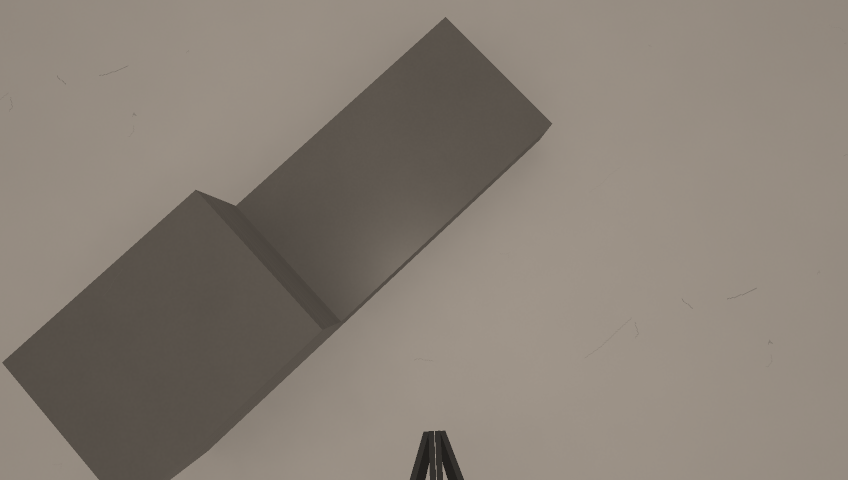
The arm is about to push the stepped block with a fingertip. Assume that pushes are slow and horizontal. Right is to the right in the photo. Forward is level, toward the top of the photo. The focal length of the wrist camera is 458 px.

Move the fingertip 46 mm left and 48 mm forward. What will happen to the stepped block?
It slides along with almost no turn.
